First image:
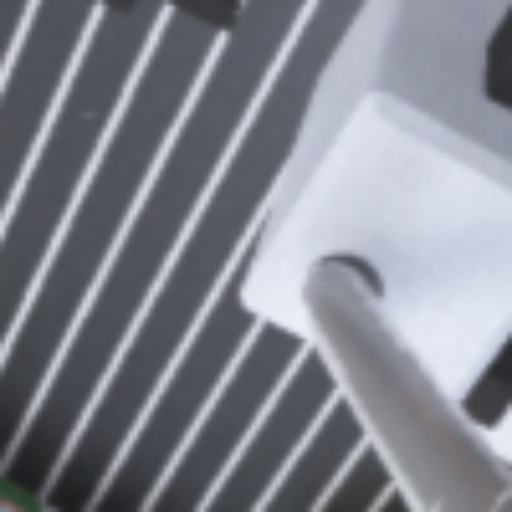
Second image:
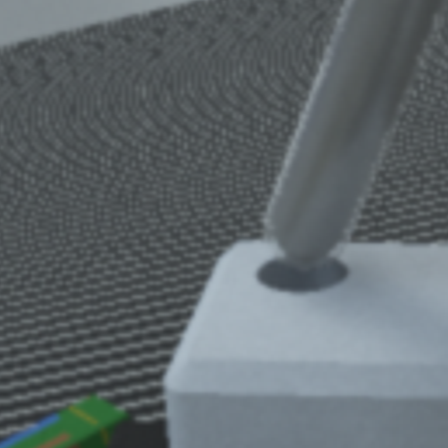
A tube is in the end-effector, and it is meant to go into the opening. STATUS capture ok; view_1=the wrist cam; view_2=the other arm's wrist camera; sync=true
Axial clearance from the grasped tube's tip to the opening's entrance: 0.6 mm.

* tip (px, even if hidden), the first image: (325, 289)
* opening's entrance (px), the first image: (343, 287)
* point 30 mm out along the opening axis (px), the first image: (303, 441)
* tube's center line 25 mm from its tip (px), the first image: (371, 357)
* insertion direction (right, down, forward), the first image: [0.00, -0.48, 0.87]
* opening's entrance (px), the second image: (302, 272)
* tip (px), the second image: (294, 259)
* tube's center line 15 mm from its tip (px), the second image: (344, 134)
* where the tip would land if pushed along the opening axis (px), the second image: (294, 265)
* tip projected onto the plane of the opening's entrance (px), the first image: (326, 287)
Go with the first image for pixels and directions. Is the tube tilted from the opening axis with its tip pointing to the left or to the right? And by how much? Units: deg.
left, 14.4°
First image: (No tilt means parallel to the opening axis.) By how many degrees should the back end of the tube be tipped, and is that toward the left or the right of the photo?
14.4°, toward the left.
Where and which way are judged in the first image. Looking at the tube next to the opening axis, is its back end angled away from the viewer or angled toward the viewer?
toward
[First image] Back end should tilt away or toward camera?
away
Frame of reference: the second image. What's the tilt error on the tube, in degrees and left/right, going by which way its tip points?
19.7° left
